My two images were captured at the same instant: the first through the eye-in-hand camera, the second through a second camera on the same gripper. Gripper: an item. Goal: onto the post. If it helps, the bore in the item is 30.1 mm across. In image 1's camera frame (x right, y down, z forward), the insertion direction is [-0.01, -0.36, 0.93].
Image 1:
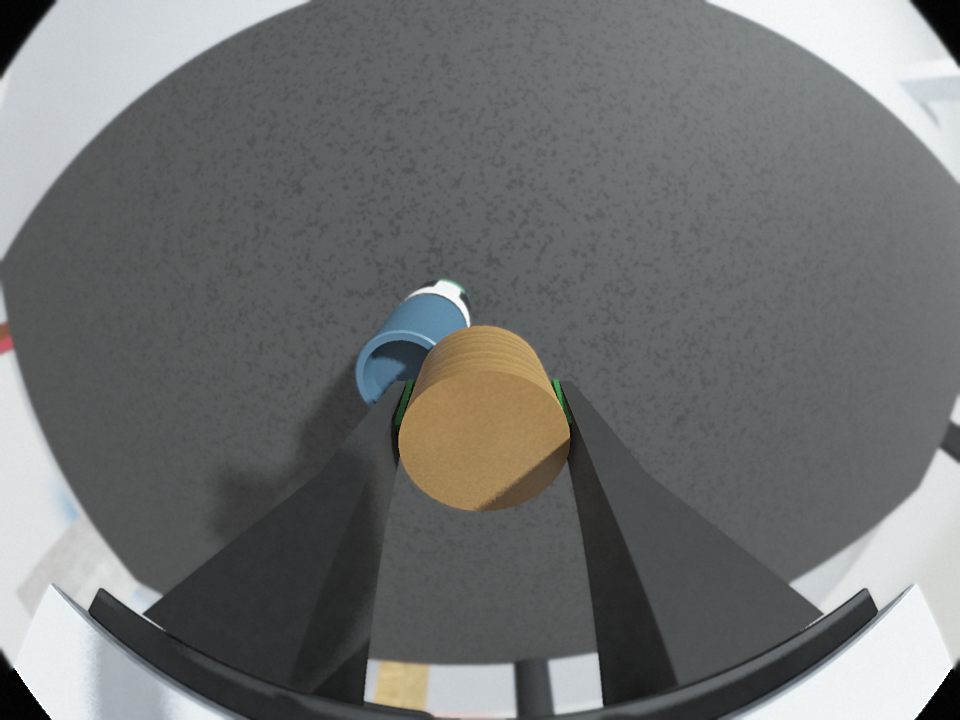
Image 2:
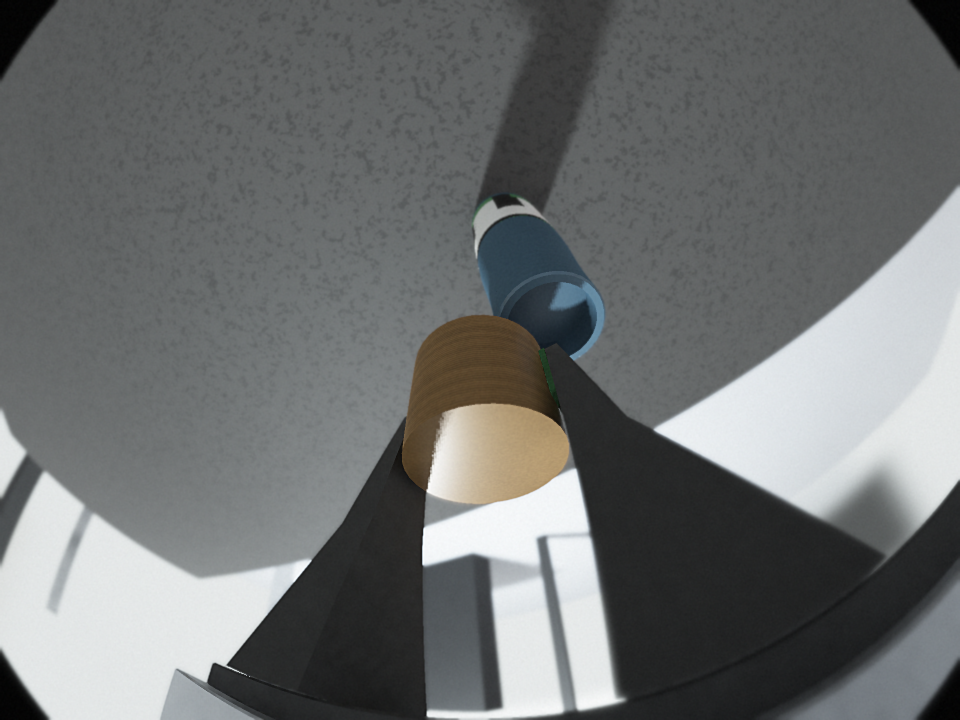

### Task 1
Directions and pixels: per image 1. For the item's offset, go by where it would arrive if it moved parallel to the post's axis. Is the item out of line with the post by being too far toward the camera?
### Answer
Yes

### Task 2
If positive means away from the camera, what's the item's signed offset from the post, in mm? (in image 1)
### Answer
-6 mm
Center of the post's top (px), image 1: [403, 380]
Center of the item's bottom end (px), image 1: [481, 386]
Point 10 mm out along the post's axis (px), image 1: [395, 396]
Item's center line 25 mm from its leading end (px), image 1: [484, 437]
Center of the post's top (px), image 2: [553, 324]
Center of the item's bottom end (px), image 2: [479, 370]
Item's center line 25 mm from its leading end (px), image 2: [484, 444]
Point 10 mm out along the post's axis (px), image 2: [562, 346]
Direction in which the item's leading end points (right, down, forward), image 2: [-0.05, -0.61, 0.79]
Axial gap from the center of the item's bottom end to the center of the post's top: 4 mm
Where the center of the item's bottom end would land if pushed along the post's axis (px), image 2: [478, 362]
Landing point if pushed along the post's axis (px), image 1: [481, 380]
